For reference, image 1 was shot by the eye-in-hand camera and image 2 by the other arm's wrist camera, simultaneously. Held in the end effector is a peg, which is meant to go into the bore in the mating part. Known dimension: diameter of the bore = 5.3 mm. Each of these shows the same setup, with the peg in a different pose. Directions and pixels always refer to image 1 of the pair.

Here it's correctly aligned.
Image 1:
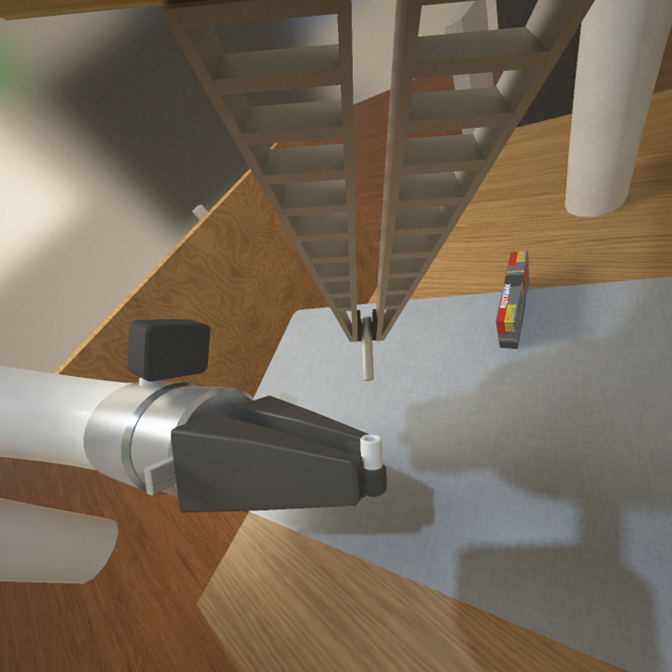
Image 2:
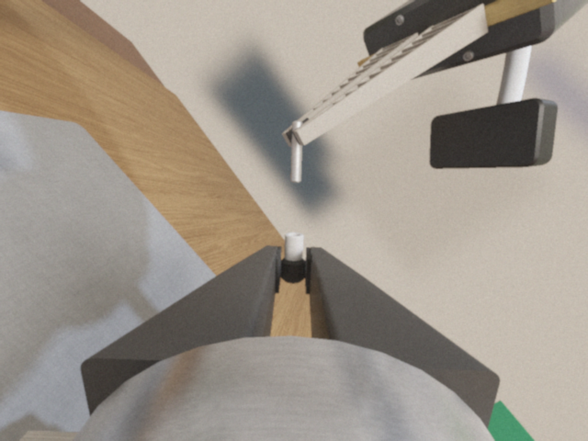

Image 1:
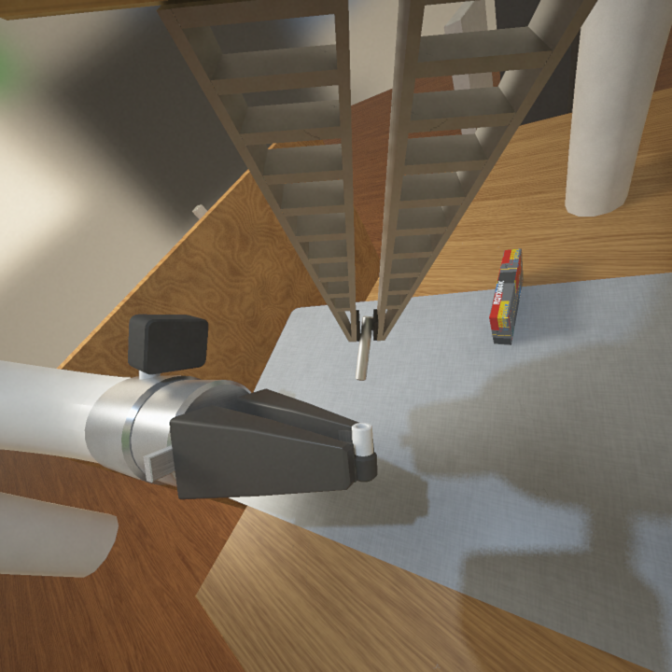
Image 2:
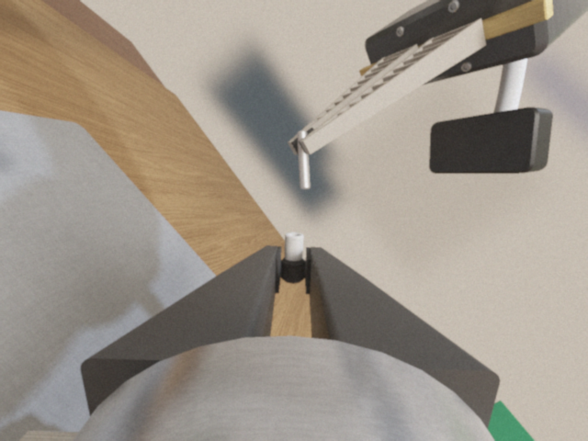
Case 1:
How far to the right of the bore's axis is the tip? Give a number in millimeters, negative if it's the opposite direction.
0

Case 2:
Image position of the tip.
[360, 379]

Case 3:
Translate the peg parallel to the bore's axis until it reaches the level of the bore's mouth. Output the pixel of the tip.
[362, 430]

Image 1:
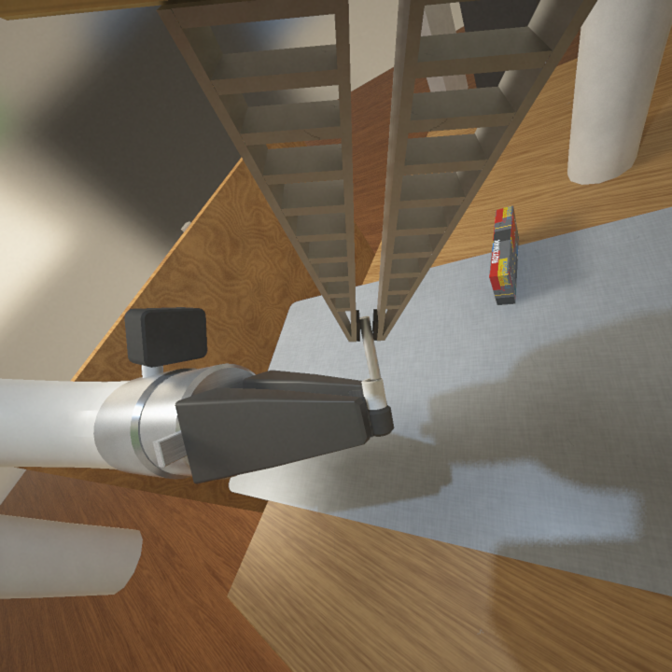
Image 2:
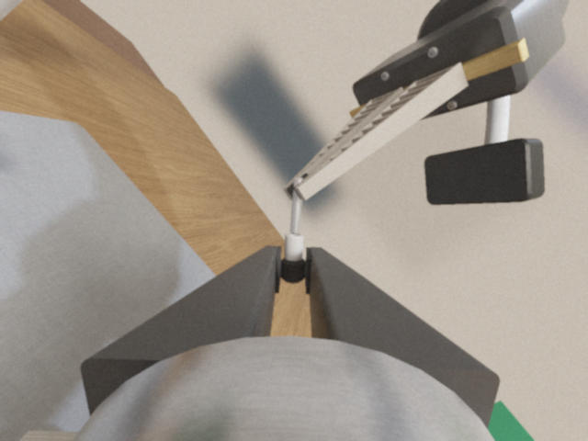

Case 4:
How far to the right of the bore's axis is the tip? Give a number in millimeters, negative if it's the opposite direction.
2

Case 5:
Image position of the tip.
[375, 379]

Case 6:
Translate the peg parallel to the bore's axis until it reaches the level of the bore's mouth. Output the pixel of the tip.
[376, 379]

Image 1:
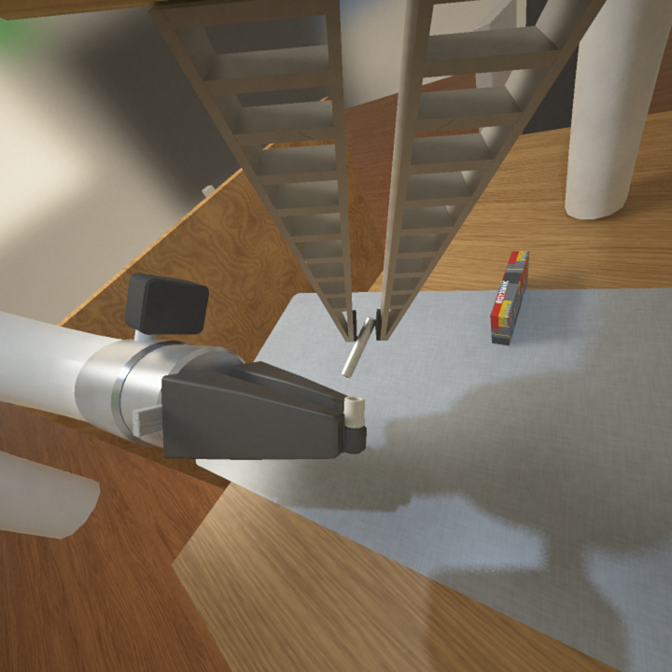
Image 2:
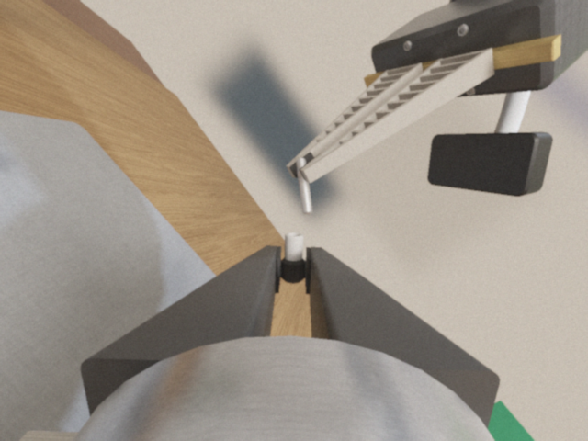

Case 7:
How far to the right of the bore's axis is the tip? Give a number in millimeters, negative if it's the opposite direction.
-5

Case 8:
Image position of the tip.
[345, 375]

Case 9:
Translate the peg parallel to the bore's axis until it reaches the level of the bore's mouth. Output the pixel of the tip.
[344, 400]

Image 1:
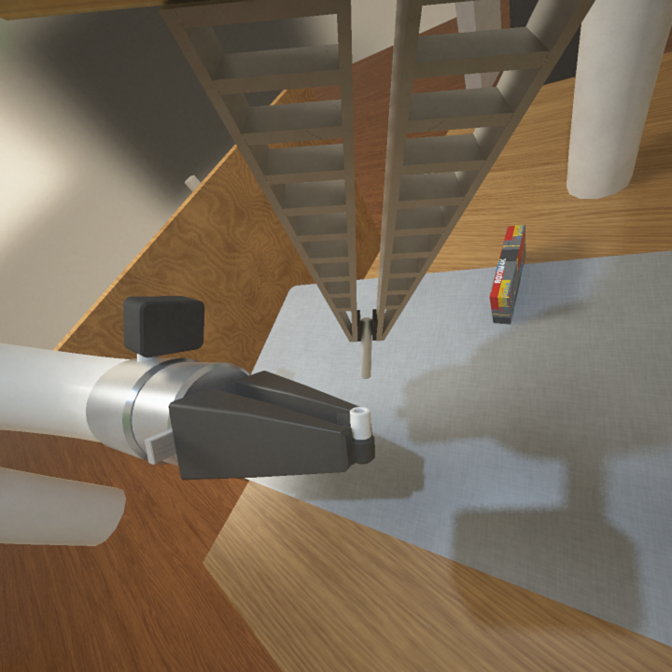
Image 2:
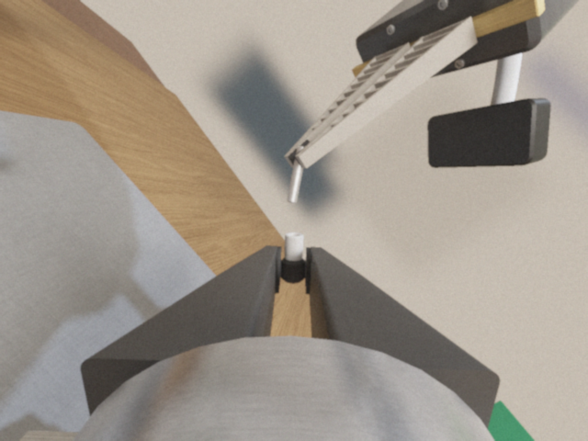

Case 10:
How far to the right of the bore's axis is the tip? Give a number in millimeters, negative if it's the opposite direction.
3

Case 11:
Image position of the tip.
[365, 377]

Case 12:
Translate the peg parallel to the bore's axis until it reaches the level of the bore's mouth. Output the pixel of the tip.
[367, 409]

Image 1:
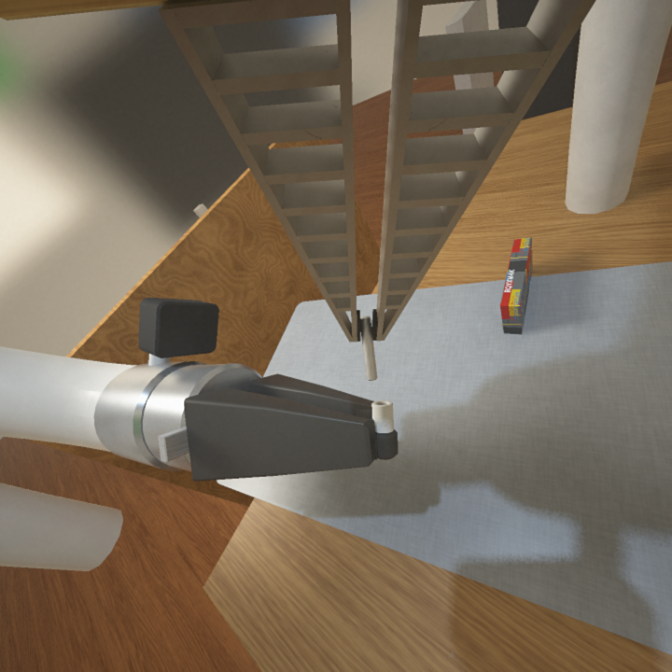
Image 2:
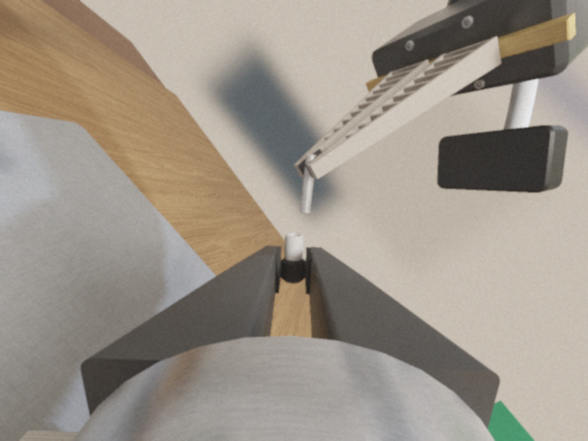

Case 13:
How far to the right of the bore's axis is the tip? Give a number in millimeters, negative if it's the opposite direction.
-4

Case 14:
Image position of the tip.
[372, 379]

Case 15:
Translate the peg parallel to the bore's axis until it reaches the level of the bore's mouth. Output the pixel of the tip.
[373, 405]
